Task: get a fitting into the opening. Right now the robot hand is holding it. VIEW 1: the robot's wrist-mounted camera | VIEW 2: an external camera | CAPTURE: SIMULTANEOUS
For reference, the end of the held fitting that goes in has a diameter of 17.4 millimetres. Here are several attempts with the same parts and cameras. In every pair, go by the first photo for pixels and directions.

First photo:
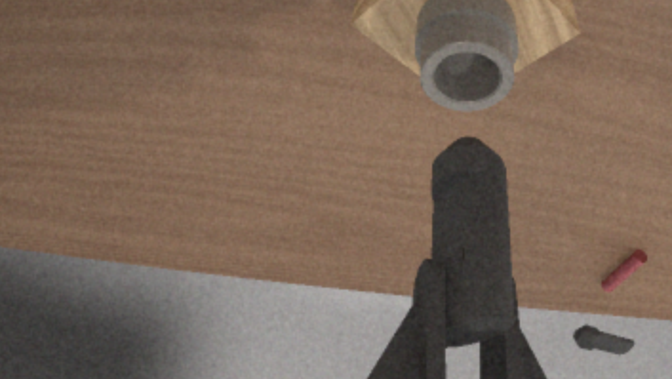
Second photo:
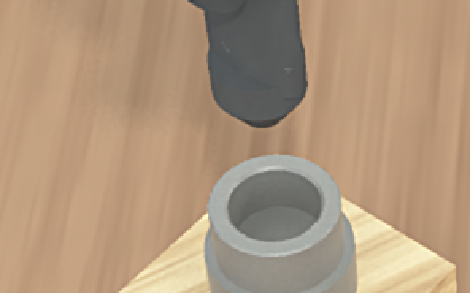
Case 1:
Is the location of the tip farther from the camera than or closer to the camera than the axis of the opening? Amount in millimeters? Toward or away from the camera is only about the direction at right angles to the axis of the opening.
0.0 mm
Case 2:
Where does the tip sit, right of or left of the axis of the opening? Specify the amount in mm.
0.0 mm
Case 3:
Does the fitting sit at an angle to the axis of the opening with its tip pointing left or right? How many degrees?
0°

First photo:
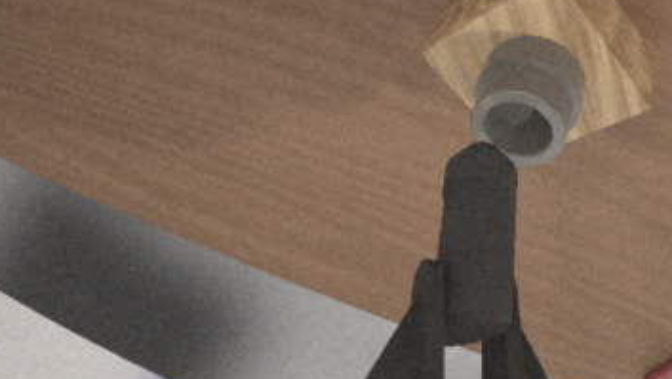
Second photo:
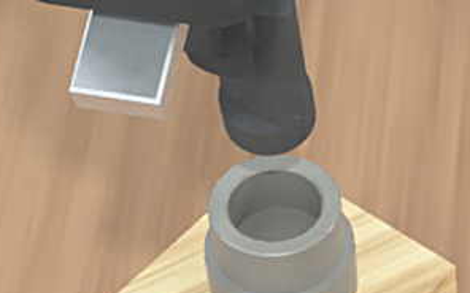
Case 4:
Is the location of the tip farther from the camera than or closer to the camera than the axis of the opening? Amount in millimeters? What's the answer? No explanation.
Closer, 0.4 mm
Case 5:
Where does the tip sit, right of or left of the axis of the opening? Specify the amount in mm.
Left, 6.4 mm
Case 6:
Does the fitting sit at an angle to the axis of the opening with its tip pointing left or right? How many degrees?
Left, 11°
